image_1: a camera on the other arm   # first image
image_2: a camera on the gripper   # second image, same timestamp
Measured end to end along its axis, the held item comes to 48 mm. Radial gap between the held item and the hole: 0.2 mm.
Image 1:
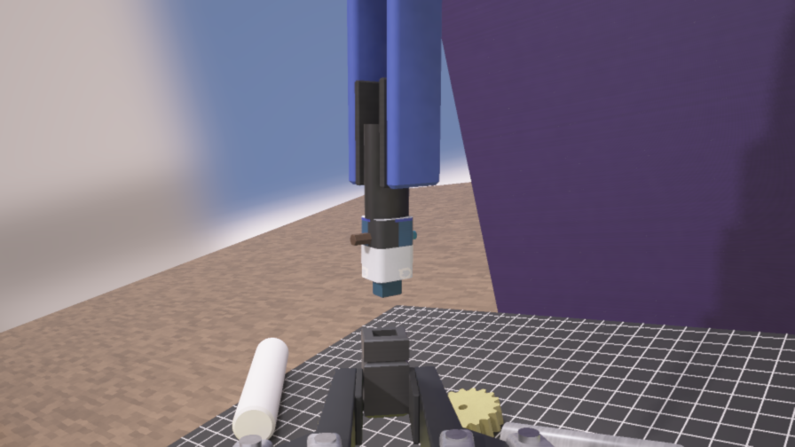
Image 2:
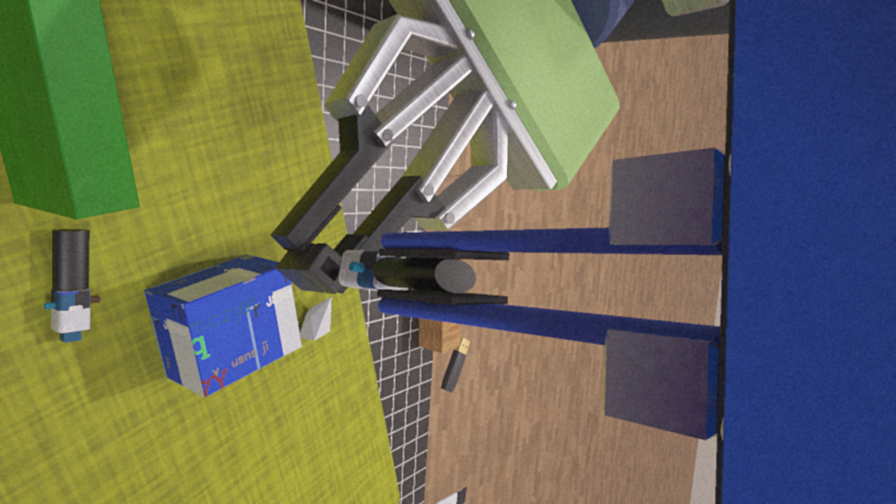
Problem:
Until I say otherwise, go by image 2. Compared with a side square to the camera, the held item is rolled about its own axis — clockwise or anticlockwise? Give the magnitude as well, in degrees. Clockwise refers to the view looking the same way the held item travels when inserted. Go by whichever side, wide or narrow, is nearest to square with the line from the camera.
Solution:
6° clockwise
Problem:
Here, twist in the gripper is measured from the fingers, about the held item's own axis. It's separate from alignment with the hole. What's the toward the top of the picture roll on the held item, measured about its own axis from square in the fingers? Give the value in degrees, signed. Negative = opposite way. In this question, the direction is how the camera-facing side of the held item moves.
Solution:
8
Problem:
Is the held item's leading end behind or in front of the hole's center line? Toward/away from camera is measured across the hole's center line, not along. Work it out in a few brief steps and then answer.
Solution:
Image 2: tip at [348, 269], hole at [331, 268]
Image 1: tip at [387, 294], hole at [384, 333]
Let g be the gap along the axis, d the offset away from image 2's camera, and s the offset downward in image 2
s ≈ -0.1 mm
In image 2 it looks 5.1 mm out along the axis: 0.52 g + 0.86 d = 5.1
In image 1 it looks 10.9 mm out along the axis: 0.94 g - 0.21 d + 0.26 s = 10.9
Solving: g = 11.4 mm, d = -1.0 mm
=> in front
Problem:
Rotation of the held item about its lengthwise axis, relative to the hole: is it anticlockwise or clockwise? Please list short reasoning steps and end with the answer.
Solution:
Across its tip, its midline runs from [347, 277] to [349, 261]
Matched to the hole, that would run from [344, 276] to [352, 263]
So it's rolled about 28° anticlockwise
=> anticlockwise
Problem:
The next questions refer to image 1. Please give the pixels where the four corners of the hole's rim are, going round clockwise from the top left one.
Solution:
[371, 330], [395, 329], [397, 335], [373, 336]
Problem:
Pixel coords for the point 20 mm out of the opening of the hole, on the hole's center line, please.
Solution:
[384, 265]
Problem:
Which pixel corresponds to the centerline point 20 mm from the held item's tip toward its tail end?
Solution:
[387, 225]
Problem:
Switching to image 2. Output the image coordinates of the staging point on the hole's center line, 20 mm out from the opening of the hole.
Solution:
[366, 271]
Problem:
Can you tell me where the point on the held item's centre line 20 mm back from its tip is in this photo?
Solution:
[387, 271]
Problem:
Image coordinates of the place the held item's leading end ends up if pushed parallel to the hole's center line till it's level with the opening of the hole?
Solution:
[328, 268]
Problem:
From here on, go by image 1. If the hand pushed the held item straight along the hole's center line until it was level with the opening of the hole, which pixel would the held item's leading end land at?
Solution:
[387, 332]
